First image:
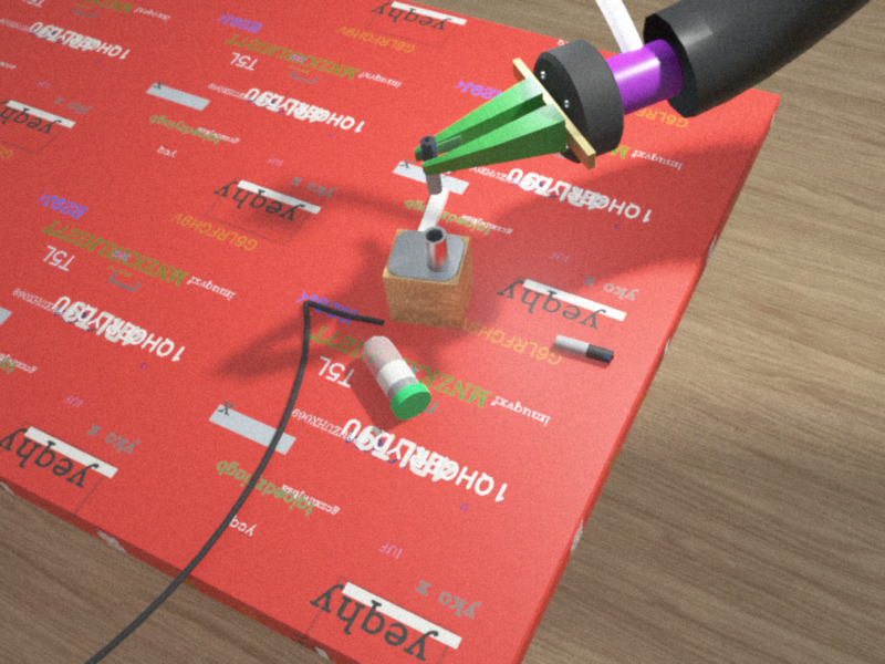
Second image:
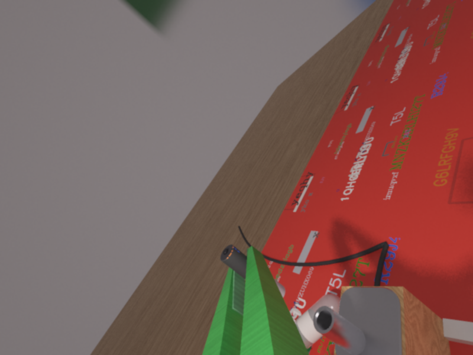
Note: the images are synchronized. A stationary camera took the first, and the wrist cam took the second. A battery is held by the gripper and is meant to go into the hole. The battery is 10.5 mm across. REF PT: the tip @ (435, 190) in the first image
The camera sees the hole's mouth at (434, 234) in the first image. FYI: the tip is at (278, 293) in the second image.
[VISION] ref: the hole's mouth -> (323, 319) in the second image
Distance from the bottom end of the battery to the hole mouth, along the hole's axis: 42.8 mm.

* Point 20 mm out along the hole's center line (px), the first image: (431, 215)
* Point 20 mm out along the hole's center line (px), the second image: (302, 304)
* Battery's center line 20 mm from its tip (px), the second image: (256, 275)
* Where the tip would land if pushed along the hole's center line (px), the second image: (326, 326)
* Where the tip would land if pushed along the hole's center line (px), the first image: (440, 232)
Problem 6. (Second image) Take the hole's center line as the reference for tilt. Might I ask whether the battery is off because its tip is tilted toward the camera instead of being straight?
No
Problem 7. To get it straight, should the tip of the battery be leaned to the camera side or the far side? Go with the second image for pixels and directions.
Lean it 2° to the camera side.
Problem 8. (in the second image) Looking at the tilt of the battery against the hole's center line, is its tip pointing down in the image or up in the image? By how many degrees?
3° down
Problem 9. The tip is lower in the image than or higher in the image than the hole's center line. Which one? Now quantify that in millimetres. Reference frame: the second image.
2.7 mm lower
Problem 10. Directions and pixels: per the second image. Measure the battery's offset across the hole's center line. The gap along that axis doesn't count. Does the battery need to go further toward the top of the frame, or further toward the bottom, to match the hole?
Further toward the top
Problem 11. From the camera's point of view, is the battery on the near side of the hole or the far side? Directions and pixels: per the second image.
The near side.
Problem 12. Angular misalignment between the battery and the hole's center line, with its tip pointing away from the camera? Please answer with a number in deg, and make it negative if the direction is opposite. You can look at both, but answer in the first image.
-4
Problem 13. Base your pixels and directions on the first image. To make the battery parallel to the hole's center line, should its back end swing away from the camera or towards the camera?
Towards
